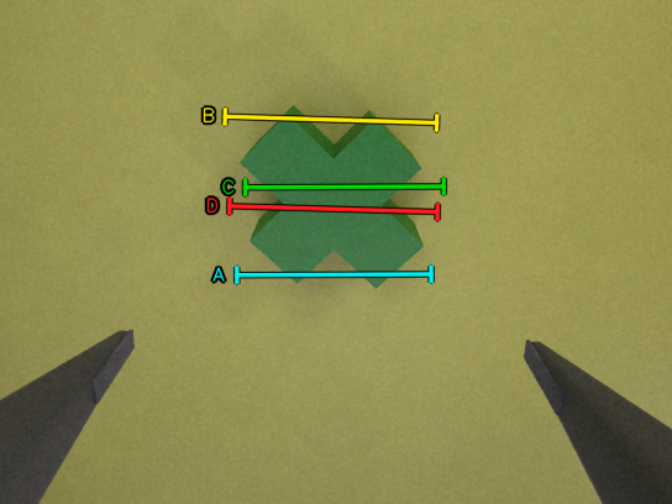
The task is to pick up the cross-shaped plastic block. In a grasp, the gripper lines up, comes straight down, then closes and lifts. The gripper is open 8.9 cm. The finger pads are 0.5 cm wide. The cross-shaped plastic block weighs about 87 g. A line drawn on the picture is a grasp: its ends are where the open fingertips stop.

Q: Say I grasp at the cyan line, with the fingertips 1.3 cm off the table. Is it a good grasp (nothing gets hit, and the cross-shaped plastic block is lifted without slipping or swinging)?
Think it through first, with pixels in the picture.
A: Open fingertips: [236, 275] and [431, 274]
Way in: clear.
The fingers overlap it by 1.5 cm from their tips.
They only catch its edge, so the first finger pushes it aside.
Answer: No
